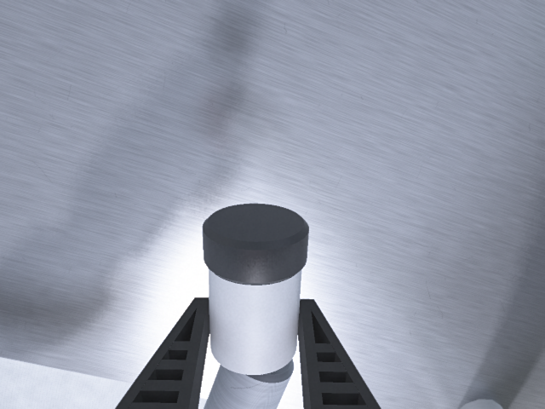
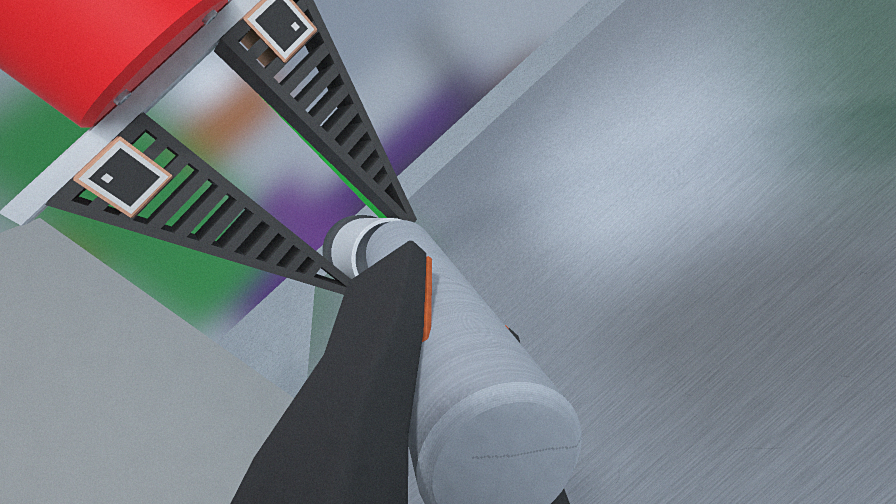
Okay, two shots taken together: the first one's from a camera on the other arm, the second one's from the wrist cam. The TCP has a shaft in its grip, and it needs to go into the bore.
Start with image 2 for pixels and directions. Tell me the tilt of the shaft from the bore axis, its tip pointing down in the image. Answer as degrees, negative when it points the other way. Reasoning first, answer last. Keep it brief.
Tip at x=399, y=252
50 mm back along its center line: x=423, y=299
If it were straight, that would be at x=460, y=263
The difference has a component of 42.5 px down in the image
At about 3.38 px/mm, that's 42.5 / 3.38 = 12.6 mm
Its tail end leans asin(12.6 / 50) = 15° that way, so its tip points up in the image
So: -15

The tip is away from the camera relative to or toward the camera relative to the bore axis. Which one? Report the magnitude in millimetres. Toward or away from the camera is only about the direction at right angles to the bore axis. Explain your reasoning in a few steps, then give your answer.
Image 2: tip at x=399, y=252, bore at x=391, y=258
Image 1: tip at x=262, y=351, bore at x=253, y=343
Let g be the gap along the axis, d the offset away from image 2's camera, and s the offset downward in image 2
s ≈ -3.1 mm
In image 2 it looks 2.7 mm out along the axis: 0.35 g + 0.94 d + 0.02 s = 2.7
In image 1 it looks 2.8 mm out along the axis: 0.77 g - 0.56 d - 0.3 s = 2.8
Solving: g = 3.6 mm, d = 1.6 mm
So: away, 1.6 mm

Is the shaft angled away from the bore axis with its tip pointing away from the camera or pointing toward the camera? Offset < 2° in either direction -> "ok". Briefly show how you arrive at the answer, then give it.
Tip at x=399, y=252
50 mm back along its center line: x=423, y=299
If it were straight, that would be at x=460, y=263
The difference has a component of 25.2 px toward the camera
At about 2.99 px/mm, that's 25.2 / 2.99 = 8.4 mm
Its tail end leans asin(8.4 / 50) = 10° that way, so its tip points away from the camera
So: away
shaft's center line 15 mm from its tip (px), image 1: x=250, y=381
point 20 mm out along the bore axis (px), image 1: x=253, y=384
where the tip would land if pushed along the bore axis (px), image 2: x=396, y=251
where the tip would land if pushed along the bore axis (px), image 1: x=262, y=343

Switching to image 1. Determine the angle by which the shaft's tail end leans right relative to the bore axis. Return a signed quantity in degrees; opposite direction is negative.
-17

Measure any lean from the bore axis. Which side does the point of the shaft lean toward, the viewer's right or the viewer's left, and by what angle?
The viewer's right, 17°
